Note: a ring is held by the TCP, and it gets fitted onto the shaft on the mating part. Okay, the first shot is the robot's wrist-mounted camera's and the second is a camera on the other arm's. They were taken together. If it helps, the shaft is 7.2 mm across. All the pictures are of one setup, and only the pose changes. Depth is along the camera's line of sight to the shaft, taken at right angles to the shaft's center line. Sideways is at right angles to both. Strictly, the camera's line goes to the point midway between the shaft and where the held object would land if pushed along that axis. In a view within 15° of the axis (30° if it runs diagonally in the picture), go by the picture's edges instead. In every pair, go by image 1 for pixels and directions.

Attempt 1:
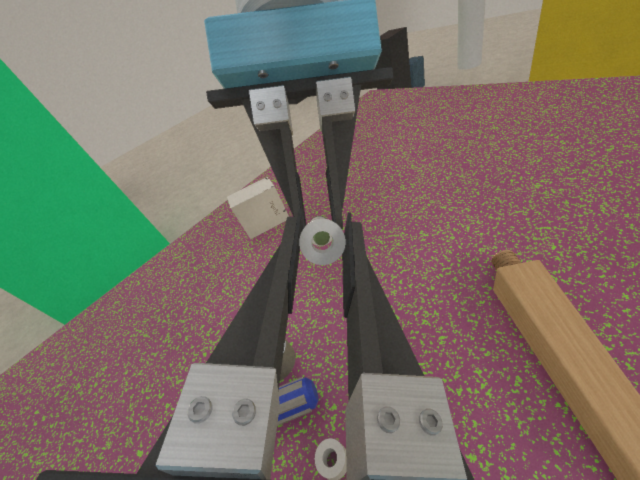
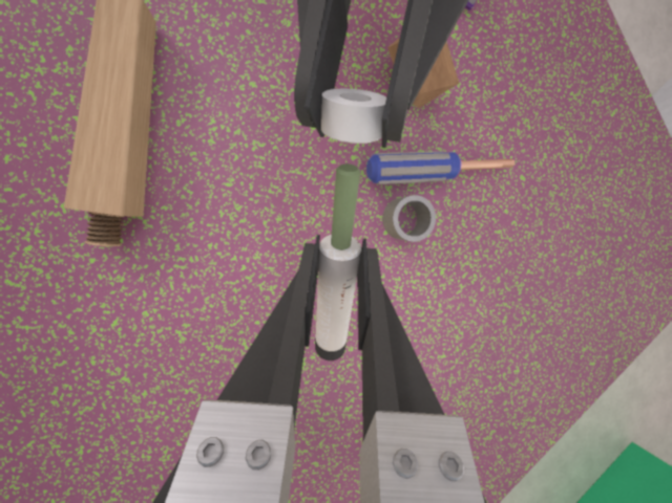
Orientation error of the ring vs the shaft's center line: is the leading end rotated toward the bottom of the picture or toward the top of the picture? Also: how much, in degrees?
0 degrees

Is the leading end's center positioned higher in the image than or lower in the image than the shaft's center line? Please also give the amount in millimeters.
0.0 mm

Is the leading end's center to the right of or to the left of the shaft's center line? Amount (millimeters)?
0.0 mm

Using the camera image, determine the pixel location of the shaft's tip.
[321, 237]

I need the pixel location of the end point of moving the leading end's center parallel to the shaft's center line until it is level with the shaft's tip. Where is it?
[321, 237]

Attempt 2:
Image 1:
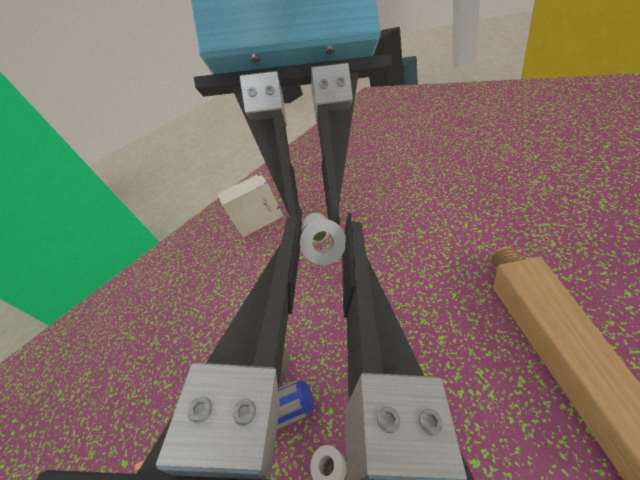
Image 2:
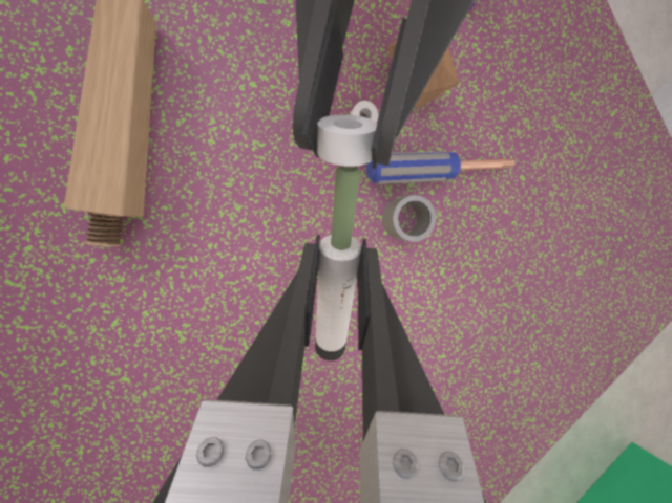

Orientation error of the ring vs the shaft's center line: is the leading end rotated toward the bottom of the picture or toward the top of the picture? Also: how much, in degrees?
0 degrees

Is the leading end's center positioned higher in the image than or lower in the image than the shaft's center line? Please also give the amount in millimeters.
2.8 mm lower

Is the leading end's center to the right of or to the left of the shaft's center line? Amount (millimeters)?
1.3 mm right

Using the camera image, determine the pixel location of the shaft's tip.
[317, 232]

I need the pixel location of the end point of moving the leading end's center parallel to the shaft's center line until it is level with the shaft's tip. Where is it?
[321, 239]

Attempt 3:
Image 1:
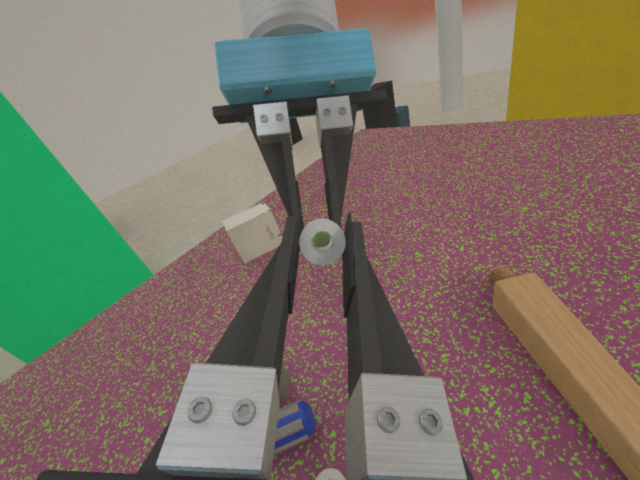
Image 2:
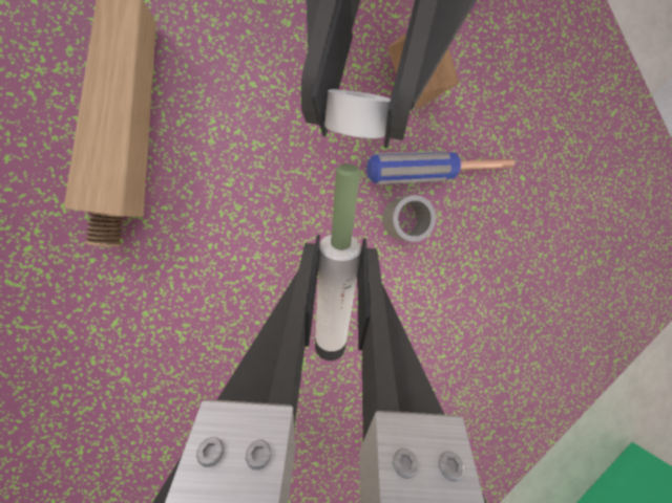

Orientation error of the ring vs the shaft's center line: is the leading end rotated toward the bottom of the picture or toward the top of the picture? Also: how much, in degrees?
8 degrees up

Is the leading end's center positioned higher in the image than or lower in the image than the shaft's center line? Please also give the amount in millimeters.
1.0 mm lower

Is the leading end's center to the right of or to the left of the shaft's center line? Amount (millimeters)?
0.7 mm left

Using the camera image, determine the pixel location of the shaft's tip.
[322, 238]

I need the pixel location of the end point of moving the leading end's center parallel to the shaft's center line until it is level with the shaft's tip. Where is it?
[320, 240]

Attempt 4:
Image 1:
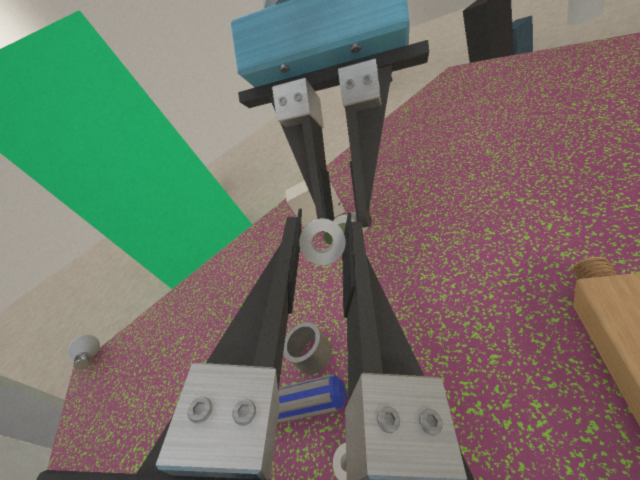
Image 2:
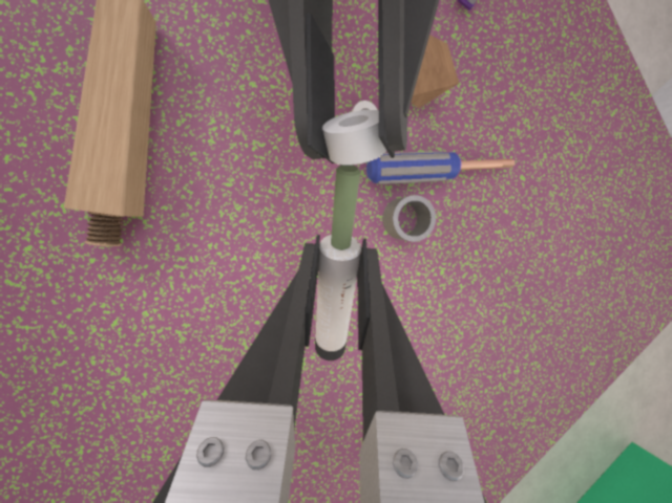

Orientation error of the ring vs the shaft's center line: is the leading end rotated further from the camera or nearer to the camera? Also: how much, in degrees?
15 degrees further

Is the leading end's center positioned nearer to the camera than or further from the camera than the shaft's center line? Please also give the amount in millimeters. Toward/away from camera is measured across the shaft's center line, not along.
2.4 mm further

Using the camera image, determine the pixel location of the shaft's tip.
[330, 236]

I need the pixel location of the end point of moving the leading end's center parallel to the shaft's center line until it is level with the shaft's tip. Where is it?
[325, 238]

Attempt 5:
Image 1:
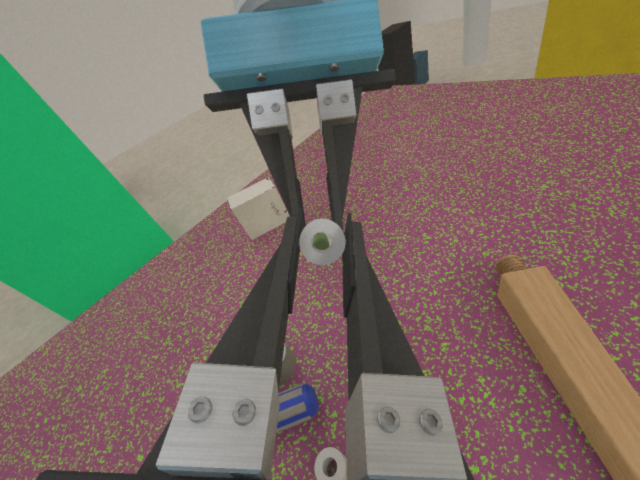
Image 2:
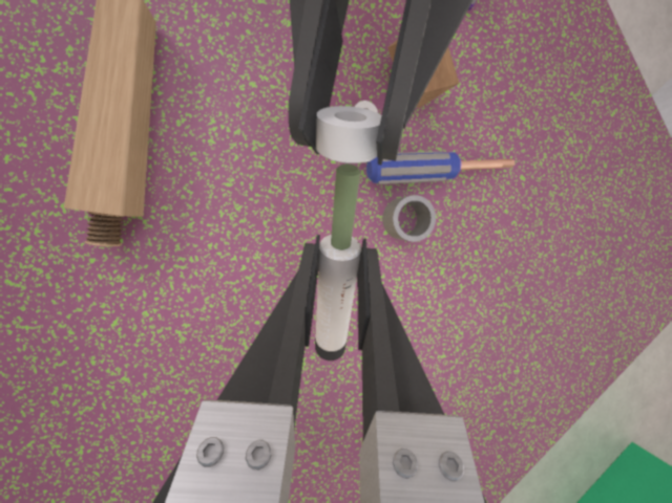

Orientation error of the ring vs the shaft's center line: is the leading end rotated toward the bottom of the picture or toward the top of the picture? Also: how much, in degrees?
1 degree down

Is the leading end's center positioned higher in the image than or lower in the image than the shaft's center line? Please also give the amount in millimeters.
3.7 mm higher

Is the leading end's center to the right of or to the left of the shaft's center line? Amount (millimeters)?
0.3 mm right

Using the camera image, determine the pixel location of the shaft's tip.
[321, 246]

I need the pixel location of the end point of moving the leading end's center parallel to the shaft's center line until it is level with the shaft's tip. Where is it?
[321, 238]

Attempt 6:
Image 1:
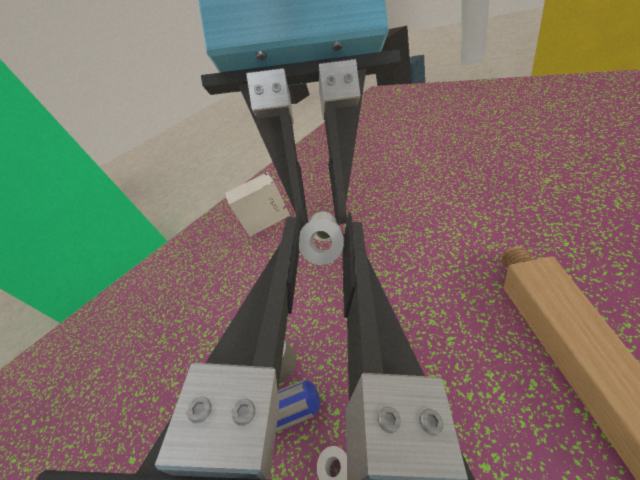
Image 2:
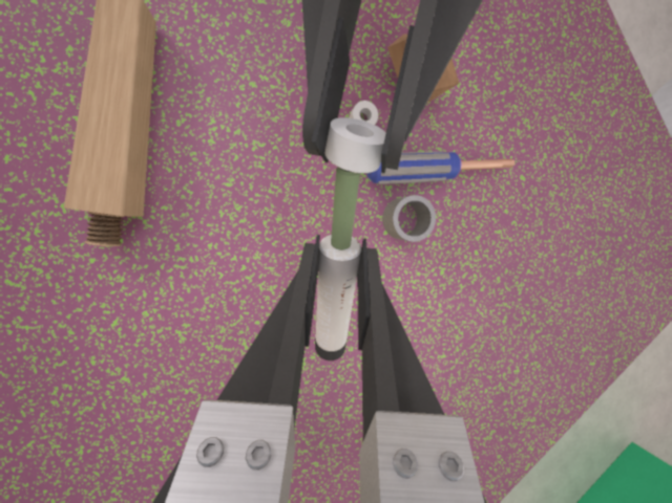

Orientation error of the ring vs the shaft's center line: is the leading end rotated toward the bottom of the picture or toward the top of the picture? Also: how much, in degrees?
1 degree down

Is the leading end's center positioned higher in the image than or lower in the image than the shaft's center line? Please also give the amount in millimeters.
3.7 mm lower

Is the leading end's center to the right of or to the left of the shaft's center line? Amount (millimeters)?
0.5 mm left

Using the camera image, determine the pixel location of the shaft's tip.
[324, 230]

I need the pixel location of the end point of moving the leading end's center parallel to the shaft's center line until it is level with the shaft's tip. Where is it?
[323, 239]
